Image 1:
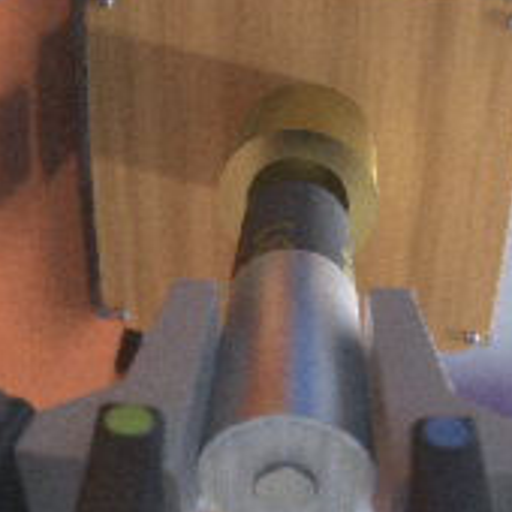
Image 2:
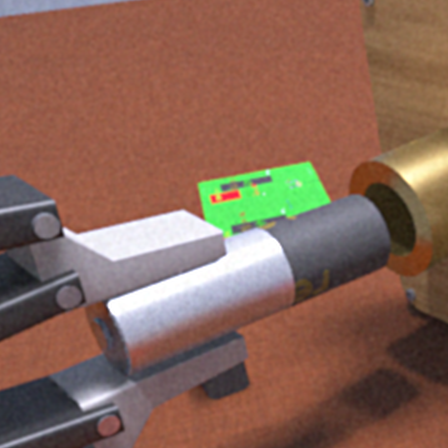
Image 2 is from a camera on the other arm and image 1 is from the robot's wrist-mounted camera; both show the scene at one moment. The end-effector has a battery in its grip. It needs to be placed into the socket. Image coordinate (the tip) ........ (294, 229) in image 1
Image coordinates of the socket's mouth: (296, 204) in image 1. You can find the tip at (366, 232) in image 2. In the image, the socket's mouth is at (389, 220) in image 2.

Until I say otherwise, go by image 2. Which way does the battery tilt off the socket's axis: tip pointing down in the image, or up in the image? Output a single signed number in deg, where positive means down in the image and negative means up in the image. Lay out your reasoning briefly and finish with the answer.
Tip at (366, 232)
50 mm back along its center line: (191, 299)
If it were straight, that would be at (199, 312)
The difference has a component of 15.5 px up in the image
At about 4.42 px/mm, that's 15.5 / 4.42 = 3.5 mm
Its rear end leans asin(3.5 / 50) = 4° that way, so its tip points down in the image
=> +4

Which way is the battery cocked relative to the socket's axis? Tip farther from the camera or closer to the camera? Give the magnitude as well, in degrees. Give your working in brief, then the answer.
Tip at (366, 232)
50 mm back along its center line: (191, 299)
If it were straight, that would be at (199, 312)
The difference has a component of 1.3 px farther from the camera
At about 1.65 px/mm, that's 1.3 / 1.65 = 0.8 mm
Its rear end leans asin(0.8 / 50) = 1° that way, so its tip points closer to the camera
=> 1° closer

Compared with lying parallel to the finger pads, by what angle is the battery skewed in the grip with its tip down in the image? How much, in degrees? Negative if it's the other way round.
0

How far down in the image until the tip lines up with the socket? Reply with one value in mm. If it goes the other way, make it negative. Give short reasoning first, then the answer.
Tip at (366, 232), socket at (389, 220)
Gap along the axis ≈ 8.9 mm
Pushed straight in, it lands at (391, 220)
Its miss has a component of 1.1 px down in the image
Scale that way ≈ 3.73 px/mm
Offset = 1.1 / 3.73 = 0.3 mm
=> -0.3
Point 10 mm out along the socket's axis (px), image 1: (293, 227)
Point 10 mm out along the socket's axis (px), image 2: (360, 233)
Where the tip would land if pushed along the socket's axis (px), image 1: (297, 209)
